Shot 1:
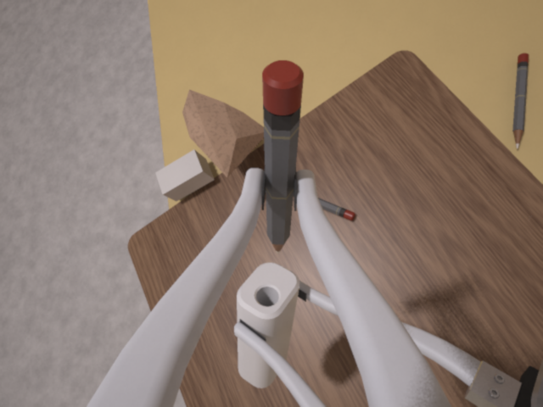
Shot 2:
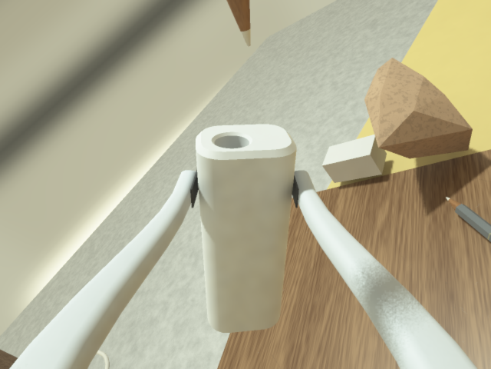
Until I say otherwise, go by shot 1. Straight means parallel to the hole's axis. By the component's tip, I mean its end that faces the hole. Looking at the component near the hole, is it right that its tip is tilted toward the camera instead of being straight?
No
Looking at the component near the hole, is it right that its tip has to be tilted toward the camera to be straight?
Yes
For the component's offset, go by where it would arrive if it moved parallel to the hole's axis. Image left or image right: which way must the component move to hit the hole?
Image left
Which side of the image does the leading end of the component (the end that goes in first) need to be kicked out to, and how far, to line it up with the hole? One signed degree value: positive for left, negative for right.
2°
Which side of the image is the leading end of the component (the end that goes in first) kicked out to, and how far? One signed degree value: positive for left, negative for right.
-2°
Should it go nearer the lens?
Yes
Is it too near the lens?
No
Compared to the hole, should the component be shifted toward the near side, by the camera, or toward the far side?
Toward the near side, 4.0 mm.
